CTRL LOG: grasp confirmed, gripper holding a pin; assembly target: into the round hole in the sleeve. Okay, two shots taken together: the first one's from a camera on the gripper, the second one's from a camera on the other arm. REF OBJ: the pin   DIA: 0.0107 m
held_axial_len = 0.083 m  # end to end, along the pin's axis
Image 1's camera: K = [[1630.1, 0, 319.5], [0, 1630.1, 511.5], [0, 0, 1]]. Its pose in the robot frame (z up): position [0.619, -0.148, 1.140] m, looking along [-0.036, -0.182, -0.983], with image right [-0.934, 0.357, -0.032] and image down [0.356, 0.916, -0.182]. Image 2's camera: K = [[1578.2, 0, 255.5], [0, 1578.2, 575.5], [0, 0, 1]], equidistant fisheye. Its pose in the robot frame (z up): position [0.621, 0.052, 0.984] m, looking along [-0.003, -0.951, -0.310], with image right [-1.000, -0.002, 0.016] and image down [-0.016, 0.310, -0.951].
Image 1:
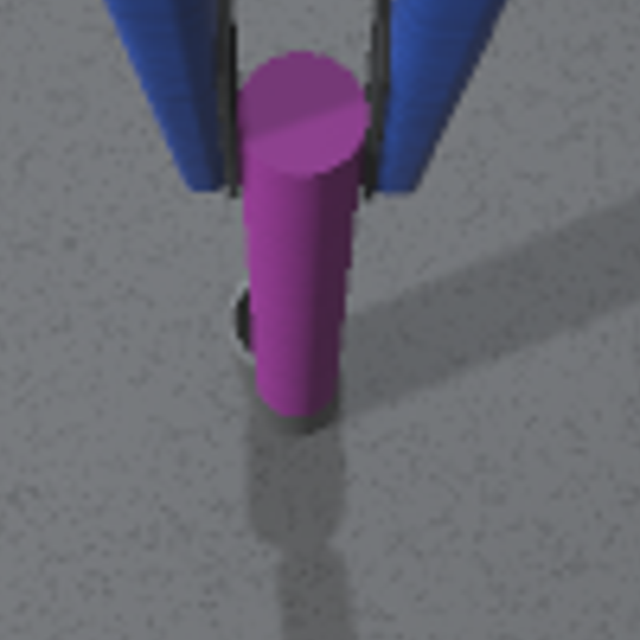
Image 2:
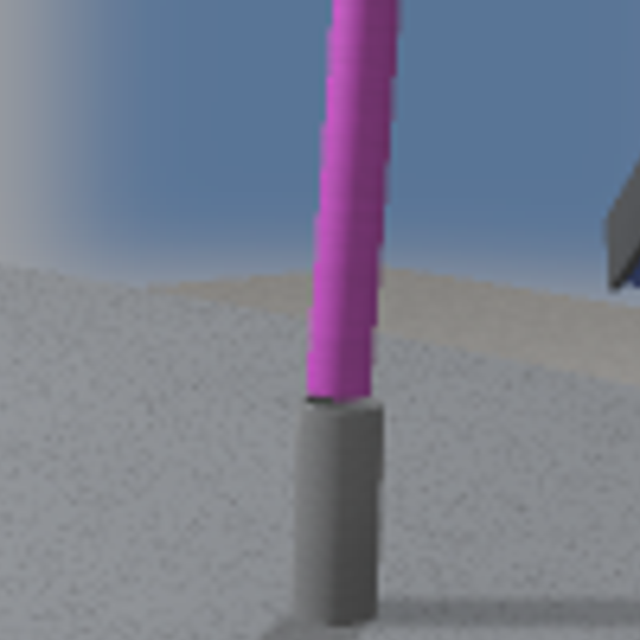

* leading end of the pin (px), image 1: (296,377)
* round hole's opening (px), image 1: (279,318)
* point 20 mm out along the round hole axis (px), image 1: (270,269)
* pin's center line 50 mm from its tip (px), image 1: (299,250)
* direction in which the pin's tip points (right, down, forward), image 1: [-0.02, 0.18, 0.98]
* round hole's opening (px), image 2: (340,400)
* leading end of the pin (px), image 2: (338,391)
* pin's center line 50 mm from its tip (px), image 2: (360,89)
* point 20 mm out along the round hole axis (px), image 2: (344,285)
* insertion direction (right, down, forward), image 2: [-0.02, 0.95, 0.31]
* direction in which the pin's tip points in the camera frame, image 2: [-0.06, 0.94, 0.33]
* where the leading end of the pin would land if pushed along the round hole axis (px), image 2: (337,411)
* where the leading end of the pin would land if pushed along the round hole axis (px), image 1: (297,384)
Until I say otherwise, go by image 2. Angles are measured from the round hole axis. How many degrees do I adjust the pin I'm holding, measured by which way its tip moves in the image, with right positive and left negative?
3°
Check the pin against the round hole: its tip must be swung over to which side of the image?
Right
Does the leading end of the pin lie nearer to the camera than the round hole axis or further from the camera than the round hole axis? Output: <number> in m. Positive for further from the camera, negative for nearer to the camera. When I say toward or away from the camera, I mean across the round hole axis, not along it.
-0.0095
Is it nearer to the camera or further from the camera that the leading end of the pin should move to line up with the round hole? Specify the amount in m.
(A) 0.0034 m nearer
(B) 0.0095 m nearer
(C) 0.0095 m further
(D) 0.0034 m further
C
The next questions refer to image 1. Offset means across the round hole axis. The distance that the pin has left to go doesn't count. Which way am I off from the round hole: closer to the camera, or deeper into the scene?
Closer to the camera.
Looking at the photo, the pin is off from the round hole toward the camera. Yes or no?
Yes
